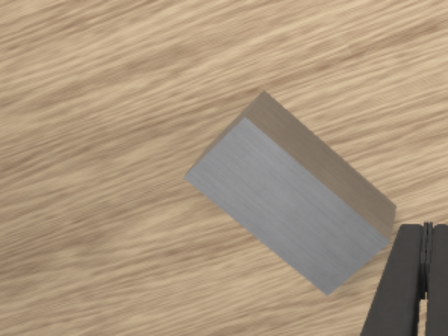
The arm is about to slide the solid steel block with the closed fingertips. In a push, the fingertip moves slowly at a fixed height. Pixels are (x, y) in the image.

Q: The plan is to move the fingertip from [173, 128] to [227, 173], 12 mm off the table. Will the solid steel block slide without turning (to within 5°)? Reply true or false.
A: false
